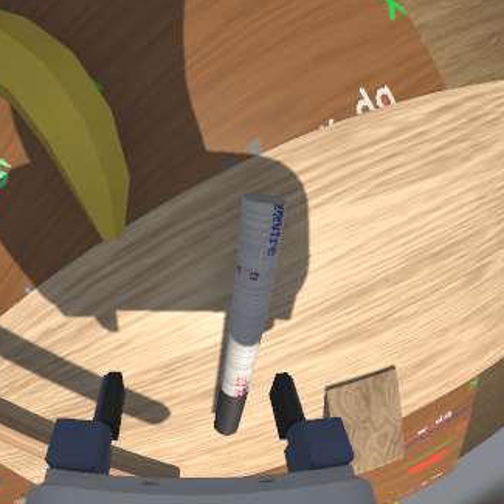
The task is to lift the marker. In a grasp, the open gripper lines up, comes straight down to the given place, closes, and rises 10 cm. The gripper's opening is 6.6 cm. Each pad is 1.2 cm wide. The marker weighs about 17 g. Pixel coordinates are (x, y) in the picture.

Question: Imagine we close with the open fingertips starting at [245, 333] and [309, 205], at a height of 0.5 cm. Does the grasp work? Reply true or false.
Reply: false
